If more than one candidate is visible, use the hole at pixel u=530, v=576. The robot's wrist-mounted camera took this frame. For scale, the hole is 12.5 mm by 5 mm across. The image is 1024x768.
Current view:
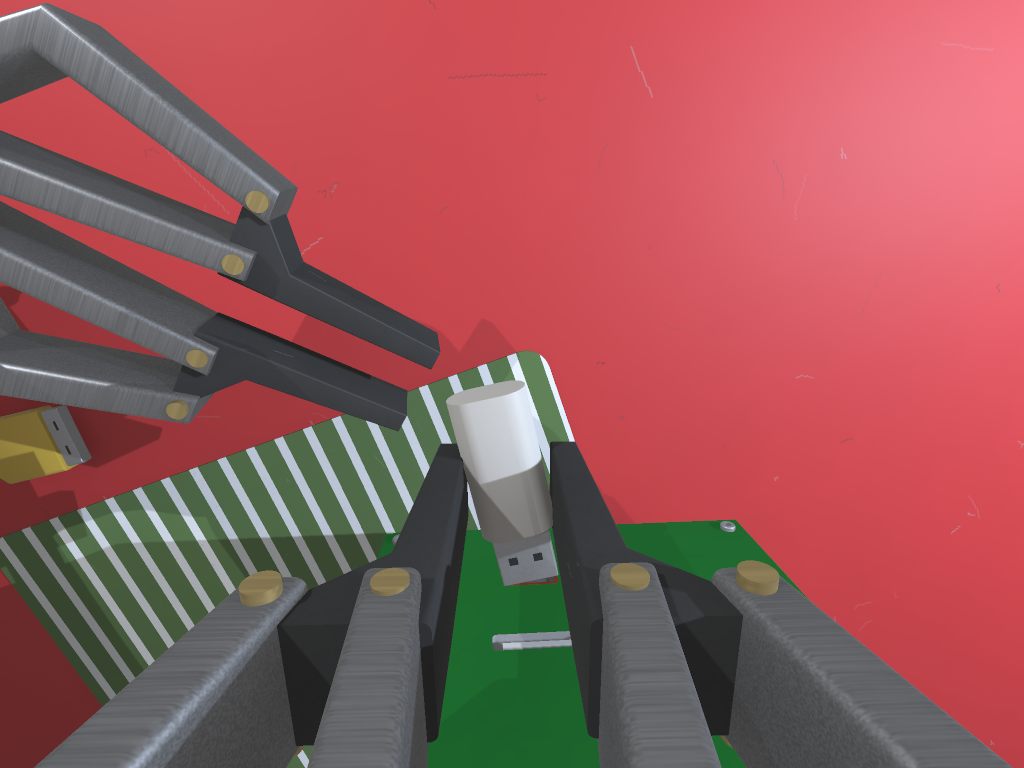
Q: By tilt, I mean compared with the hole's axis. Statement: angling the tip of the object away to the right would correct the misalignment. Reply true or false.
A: false
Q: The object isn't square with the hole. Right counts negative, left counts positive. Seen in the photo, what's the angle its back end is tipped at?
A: 12°
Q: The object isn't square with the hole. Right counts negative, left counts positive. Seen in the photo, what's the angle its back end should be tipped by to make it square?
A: -12°
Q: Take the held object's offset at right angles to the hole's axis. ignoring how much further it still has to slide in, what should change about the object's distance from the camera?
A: make it farther
